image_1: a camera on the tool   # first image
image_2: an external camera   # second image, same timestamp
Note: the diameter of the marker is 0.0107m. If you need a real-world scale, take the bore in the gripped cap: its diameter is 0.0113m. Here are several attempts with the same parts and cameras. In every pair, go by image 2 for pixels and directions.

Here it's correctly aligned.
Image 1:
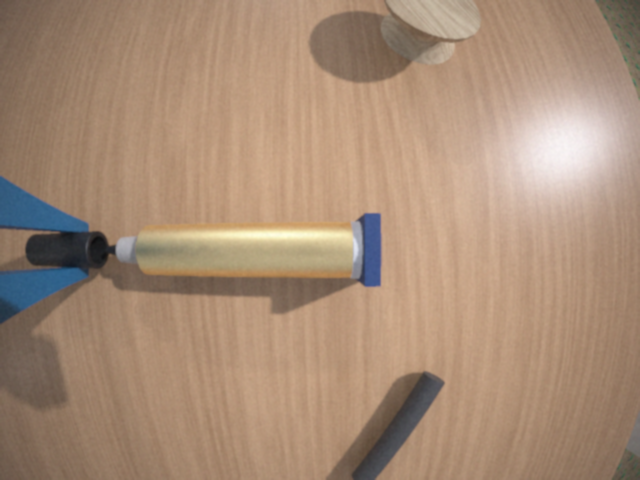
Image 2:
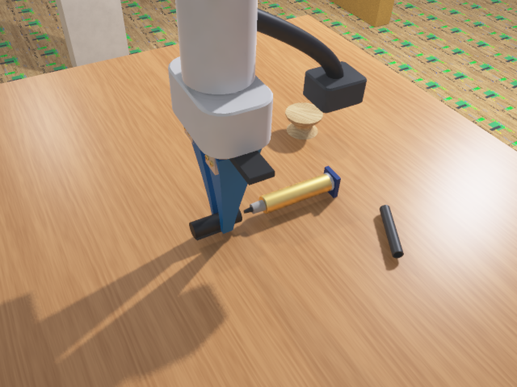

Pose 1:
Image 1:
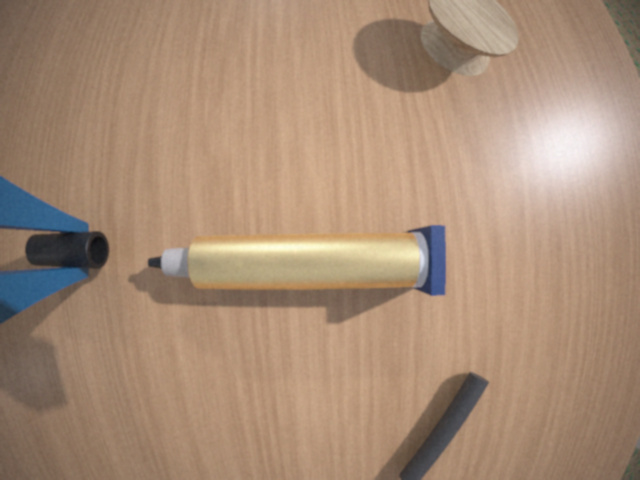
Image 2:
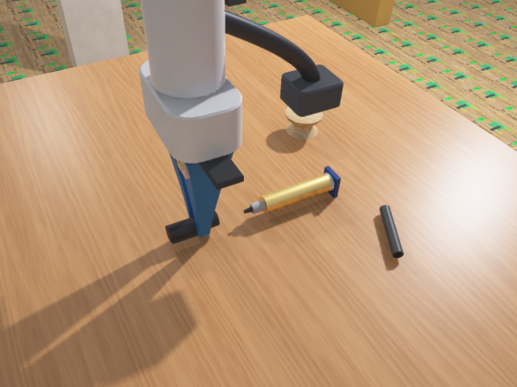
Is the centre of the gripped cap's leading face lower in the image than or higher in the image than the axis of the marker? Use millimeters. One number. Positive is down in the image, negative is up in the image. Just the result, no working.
-4
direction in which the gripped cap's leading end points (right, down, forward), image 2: [0.89, -0.30, 0.35]

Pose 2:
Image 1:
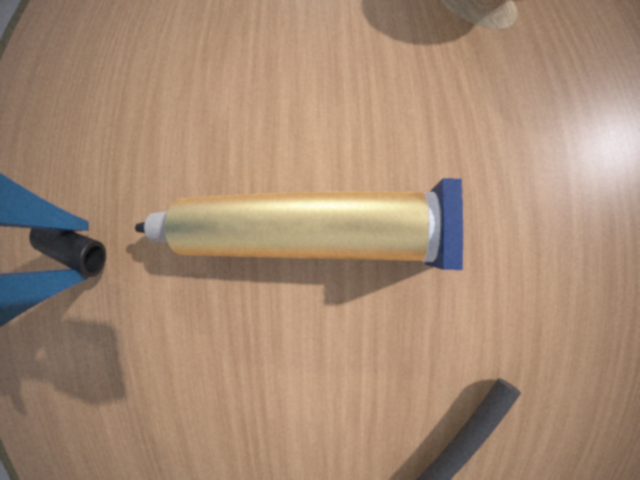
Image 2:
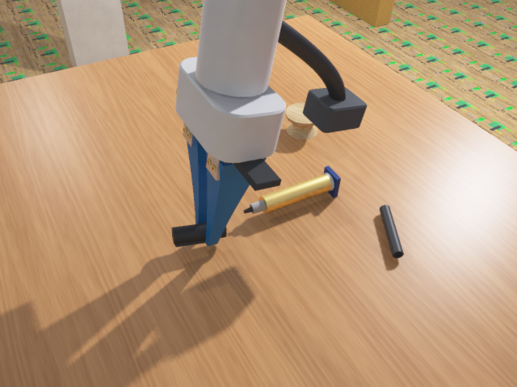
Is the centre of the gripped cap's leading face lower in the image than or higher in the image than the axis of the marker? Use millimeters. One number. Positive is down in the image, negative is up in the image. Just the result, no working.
9
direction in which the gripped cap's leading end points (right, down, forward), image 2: [0.96, -0.11, 0.27]
